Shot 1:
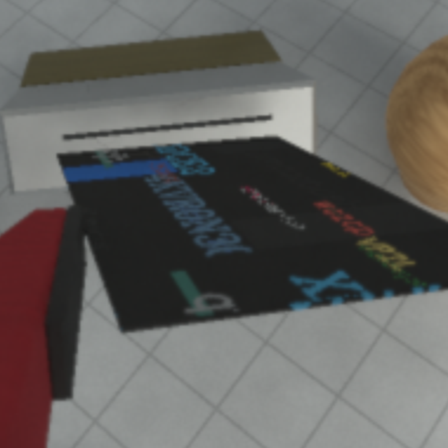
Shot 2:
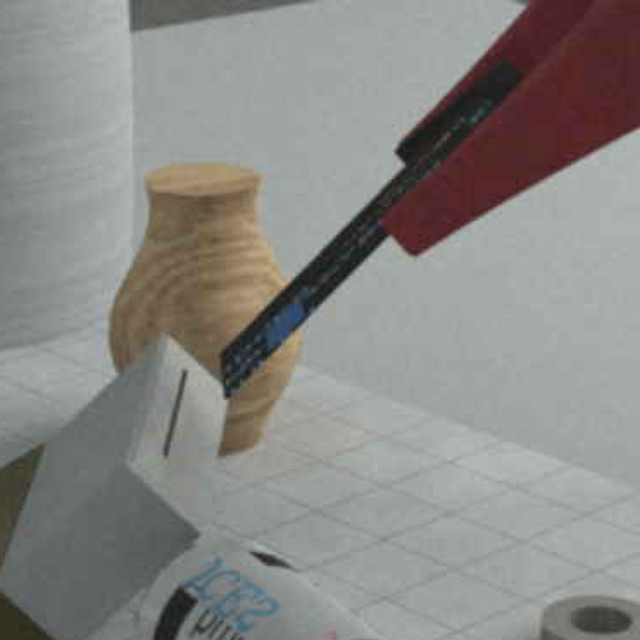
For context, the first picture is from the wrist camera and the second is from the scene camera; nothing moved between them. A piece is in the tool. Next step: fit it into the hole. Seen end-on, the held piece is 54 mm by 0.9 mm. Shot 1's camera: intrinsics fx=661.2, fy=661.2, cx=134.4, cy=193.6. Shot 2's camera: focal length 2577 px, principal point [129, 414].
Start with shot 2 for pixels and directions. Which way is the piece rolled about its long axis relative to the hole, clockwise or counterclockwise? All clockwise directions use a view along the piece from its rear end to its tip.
clockwise
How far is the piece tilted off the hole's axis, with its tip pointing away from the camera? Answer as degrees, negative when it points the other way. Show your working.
If it were straight, the piece would be seen about 73° from end-on
It's seen about 83° from end-on
Its rear end leans 83 - 73 = 10° away from the camera, so its tip points toward the camera
So: -10
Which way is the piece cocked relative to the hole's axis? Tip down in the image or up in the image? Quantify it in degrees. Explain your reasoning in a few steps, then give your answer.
Tip at [222, 376]
50 mm back along its center line: [378, 219]
If it were straight, that would be at [380, 228]
The difference has a component of 8.4 px up in the image
At about 4.49 px/mm, that's 8.4 / 4.49 = 1.9 mm
Its rear end leans asin(1.9 / 50) = 2° that way, so its tip points down in the image
So: down, 2°
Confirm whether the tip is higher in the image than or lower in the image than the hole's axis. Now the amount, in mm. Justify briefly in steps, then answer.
Tip at [222, 376], hole at [175, 411]
Gap along the axis ≈ 14.0 mm
Pushed straight in, it lands at [180, 416]
Its miss has a component of 6.4 px down in the image
Scale that way ≈ 4.36 px/mm
Offset = 6.4 / 4.36 = 1.5 mm
So: lower, 1.5 mm
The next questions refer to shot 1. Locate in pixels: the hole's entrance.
[166, 127]
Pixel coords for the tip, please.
[169, 145]
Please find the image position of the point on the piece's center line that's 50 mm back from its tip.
[241, 208]
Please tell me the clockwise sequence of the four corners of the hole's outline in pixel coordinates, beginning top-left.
[65, 134], [268, 114], [268, 120], [66, 140]
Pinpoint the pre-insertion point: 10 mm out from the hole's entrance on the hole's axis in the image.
[169, 136]
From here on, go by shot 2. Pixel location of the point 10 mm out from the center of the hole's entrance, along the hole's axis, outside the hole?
[205, 383]
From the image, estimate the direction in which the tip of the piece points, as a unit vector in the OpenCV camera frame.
[-0.69, 0.70, 0.16]
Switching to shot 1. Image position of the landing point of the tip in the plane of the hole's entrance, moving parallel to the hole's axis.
[166, 133]
